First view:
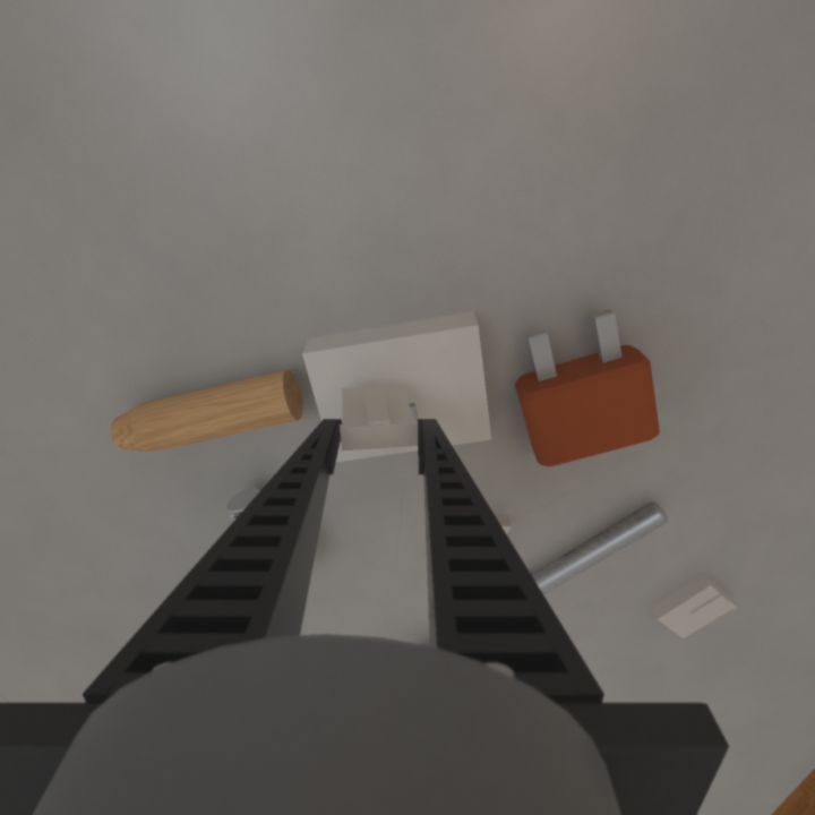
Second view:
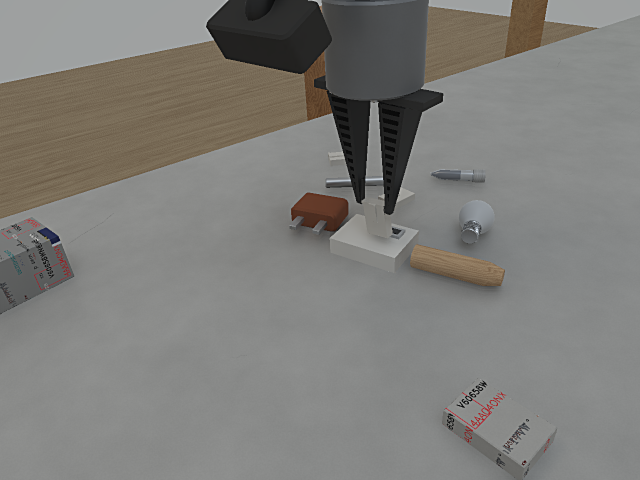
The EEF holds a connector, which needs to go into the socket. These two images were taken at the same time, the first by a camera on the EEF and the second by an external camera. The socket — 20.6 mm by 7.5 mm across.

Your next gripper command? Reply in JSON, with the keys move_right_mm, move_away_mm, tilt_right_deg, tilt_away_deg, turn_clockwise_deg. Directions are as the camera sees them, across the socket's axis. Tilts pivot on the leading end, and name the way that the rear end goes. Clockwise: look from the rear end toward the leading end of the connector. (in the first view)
{"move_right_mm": 4.2, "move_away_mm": 13.6, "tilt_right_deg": -7, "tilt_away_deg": 4, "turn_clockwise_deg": -10}
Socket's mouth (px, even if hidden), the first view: (382, 426)
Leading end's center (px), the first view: (372, 395)
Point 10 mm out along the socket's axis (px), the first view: (380, 442)
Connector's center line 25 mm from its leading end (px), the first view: (378, 430)
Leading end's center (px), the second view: (380, 233)
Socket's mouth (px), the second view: (388, 229)
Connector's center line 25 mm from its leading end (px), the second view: (375, 205)
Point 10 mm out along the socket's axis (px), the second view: (388, 218)
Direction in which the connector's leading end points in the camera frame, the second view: [0.19, 0.84, 0.50]
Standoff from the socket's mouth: 3.9 mm
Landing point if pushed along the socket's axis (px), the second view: (380, 237)
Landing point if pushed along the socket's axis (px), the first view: (373, 390)
